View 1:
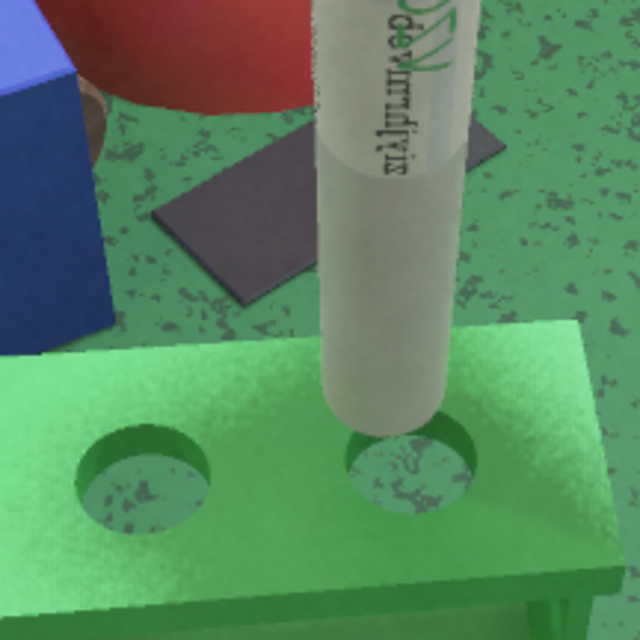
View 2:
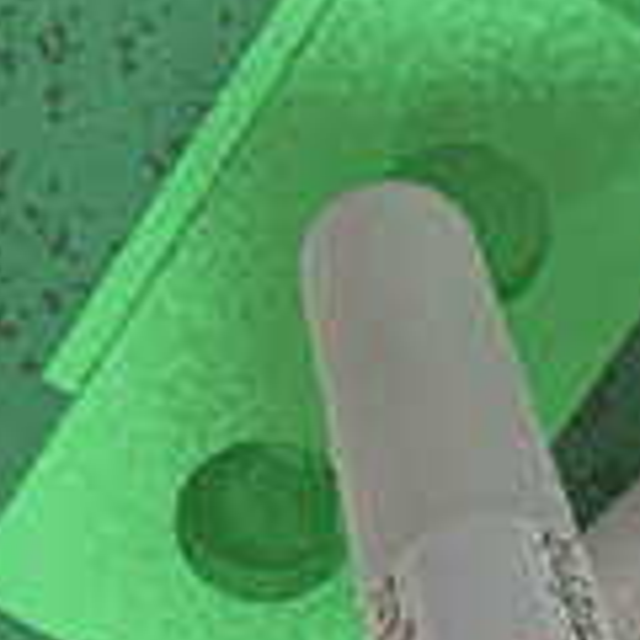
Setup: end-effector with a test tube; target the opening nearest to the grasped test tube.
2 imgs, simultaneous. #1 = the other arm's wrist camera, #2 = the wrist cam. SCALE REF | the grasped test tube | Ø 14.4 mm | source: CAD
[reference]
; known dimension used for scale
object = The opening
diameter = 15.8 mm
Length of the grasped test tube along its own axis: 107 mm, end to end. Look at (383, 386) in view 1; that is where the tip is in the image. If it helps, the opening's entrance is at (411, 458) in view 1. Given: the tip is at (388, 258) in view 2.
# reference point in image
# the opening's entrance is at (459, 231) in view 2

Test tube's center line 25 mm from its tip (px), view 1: (387, 274)
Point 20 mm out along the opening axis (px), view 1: (415, 355)
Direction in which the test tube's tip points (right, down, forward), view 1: [-0.07, 0.43, 0.90]
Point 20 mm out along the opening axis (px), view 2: (462, 314)
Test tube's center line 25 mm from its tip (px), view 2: (426, 401)
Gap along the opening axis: 7.9 mm
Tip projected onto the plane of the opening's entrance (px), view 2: (389, 228)
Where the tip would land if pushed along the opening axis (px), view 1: (383, 425)
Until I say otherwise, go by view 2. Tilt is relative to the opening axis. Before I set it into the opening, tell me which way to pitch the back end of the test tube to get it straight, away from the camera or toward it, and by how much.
Toward the camera by 5°
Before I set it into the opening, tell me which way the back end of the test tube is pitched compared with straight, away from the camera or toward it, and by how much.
Away from the camera by 5°
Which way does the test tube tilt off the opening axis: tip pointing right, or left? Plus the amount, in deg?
7° left
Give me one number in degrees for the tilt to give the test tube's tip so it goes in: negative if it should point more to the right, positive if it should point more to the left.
-7°
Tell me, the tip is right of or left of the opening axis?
Left
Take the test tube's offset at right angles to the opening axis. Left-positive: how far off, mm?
5.9 mm
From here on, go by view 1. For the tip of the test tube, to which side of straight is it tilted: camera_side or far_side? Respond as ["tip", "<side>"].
["tip", "far_side"]
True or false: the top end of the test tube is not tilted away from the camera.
True
